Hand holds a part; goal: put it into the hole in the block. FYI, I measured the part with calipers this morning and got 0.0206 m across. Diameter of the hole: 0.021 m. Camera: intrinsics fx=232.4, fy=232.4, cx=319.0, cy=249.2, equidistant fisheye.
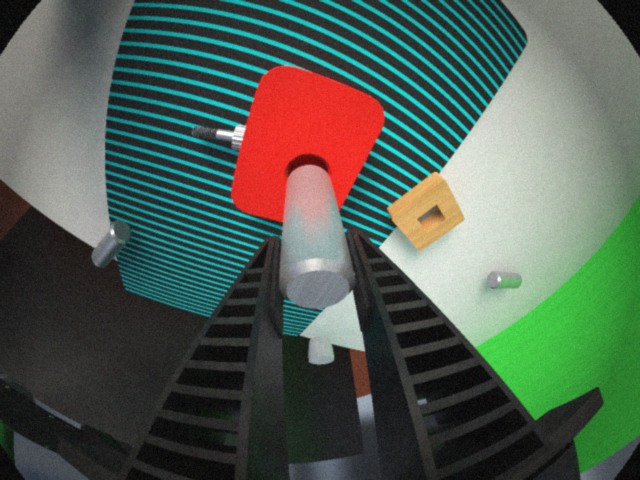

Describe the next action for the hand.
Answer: It's lined up and straight, so guide it straight in.

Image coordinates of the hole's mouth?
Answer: (308, 175)

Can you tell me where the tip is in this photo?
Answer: (308, 183)

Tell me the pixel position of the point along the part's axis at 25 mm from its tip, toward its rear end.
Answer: (311, 213)

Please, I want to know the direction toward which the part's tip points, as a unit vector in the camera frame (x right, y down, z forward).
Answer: [-0.07, -0.68, 0.73]

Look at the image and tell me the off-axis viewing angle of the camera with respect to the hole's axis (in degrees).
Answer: 25 degrees

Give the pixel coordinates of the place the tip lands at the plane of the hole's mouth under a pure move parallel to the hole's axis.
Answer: (308, 175)

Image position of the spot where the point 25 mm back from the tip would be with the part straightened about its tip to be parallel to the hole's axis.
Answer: (311, 213)
